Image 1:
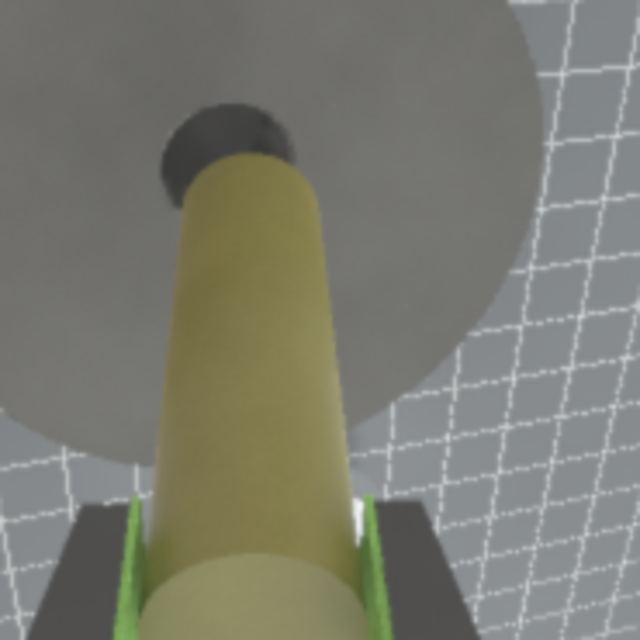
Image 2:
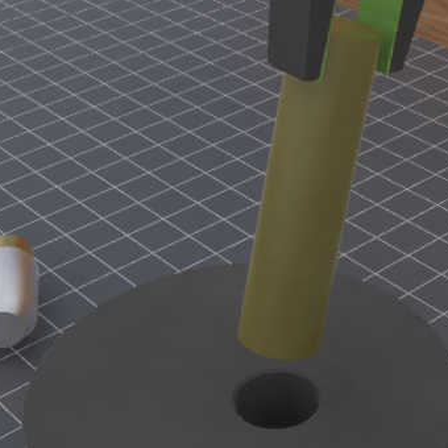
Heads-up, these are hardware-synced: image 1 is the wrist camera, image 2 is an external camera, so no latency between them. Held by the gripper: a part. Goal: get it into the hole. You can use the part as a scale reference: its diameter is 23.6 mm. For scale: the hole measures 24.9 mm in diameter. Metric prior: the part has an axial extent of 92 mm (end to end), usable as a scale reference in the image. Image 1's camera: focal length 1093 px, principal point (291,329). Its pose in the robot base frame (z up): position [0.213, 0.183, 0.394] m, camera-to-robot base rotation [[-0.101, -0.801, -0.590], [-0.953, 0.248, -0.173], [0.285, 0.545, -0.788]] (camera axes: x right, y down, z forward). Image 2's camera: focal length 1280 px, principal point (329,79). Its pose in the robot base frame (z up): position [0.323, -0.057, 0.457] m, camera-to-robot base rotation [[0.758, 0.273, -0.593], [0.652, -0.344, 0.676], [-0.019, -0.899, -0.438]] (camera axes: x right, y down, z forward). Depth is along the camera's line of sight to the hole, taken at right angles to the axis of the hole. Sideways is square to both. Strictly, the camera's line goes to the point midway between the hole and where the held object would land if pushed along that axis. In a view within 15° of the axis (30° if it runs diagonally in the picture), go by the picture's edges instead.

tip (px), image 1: (250,216)
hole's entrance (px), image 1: (227,167)
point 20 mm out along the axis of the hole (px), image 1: (254,217)
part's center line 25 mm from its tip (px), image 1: (251,292)
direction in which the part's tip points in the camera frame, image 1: [-0.03, -0.55, 0.83]
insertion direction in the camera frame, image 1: [-0.28, -0.55, 0.79]
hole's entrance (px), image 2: (277,397)
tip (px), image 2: (278,338)
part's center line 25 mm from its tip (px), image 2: (294,258)
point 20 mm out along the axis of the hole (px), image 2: (274,341)
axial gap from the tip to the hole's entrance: 20.9 mm
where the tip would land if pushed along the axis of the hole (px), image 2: (281,397)
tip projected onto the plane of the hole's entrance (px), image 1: (222,164)
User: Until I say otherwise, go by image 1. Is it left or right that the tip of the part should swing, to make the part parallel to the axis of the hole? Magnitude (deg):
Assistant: 13° left
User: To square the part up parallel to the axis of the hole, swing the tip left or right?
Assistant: left
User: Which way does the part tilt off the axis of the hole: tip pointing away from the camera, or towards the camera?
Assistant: away
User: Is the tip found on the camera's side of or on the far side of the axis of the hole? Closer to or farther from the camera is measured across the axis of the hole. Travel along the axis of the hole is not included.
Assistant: camera's side
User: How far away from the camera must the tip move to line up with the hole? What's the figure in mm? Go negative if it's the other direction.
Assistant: 1.0
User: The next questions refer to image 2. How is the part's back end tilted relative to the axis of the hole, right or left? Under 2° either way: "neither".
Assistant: right
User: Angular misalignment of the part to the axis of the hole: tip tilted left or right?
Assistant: left
